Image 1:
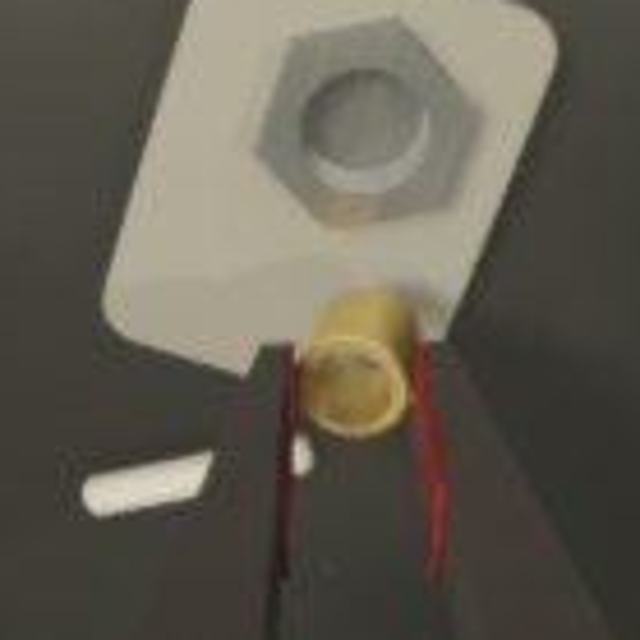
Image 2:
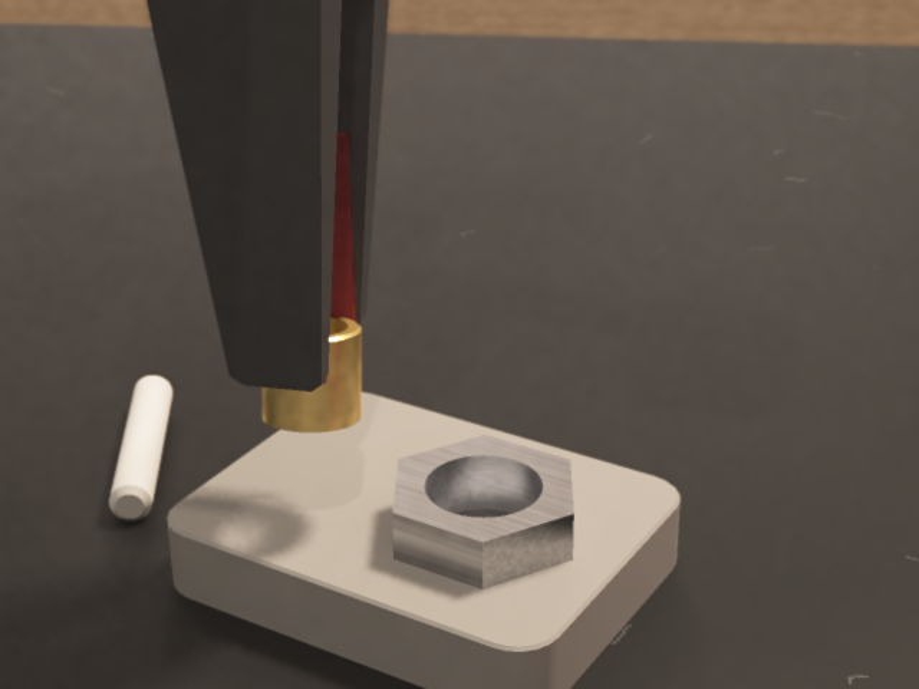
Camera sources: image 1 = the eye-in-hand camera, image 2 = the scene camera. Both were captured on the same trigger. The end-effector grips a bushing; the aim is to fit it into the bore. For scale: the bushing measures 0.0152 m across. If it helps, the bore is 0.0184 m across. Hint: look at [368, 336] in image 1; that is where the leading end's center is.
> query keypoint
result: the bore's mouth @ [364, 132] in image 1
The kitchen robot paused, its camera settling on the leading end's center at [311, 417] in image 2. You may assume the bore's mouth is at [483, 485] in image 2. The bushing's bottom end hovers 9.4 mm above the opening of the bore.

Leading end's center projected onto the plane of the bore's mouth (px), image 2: [314, 469]
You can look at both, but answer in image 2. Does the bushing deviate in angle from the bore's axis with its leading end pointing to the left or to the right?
Left
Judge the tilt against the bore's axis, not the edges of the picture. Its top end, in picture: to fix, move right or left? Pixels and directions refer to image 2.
left
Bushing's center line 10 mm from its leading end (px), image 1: [356, 371]
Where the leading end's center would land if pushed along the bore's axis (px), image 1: [366, 307]
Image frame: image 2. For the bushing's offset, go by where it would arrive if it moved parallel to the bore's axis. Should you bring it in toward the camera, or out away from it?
In toward the camera
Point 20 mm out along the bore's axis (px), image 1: [369, 179]
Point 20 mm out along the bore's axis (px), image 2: [483, 371]
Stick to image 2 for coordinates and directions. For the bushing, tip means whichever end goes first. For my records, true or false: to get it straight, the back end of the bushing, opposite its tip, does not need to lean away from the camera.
True
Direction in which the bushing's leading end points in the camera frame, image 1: [0.20, -0.28, 0.94]
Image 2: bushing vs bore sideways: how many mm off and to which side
26.2 mm, left
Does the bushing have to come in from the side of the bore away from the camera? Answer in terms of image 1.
Yes
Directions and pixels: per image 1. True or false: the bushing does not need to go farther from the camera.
True
